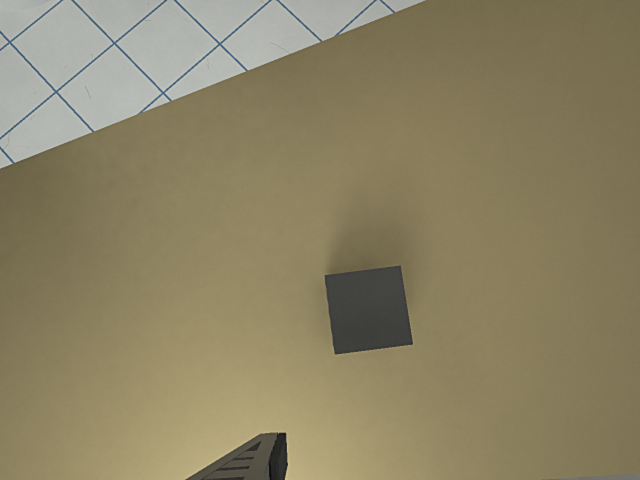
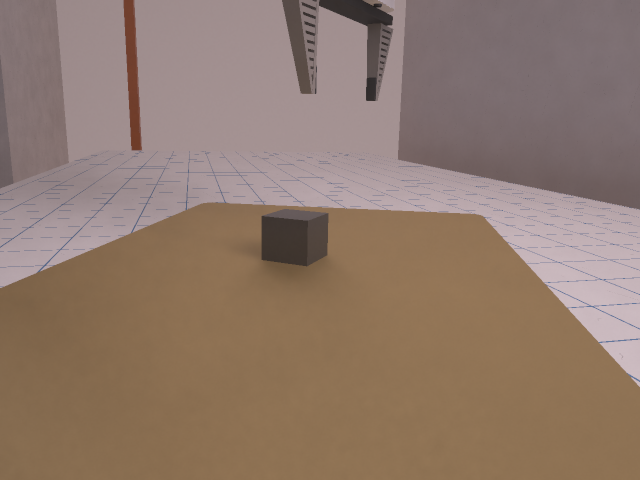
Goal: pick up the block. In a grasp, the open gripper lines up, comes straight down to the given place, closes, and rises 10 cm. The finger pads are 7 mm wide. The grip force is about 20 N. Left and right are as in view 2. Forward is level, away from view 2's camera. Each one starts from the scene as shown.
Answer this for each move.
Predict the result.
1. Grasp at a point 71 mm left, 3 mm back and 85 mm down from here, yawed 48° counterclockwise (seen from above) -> The fingers miss it, and close on air.
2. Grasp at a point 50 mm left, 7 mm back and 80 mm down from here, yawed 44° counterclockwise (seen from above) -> It slips out as the fingers close.
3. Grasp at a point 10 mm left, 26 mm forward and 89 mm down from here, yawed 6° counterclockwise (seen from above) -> A finger hits the block on the way in.
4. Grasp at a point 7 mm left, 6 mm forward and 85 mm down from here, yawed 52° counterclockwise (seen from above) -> It slips out as the fingers close.
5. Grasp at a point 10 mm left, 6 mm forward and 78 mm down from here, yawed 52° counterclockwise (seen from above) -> It slips out as the fingers close.
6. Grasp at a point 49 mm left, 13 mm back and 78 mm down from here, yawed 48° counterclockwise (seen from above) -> A finger catches its edge, and pushes it aside.
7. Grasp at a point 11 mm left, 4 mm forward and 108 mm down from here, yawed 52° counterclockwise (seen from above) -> A finger hits the table on the way in.
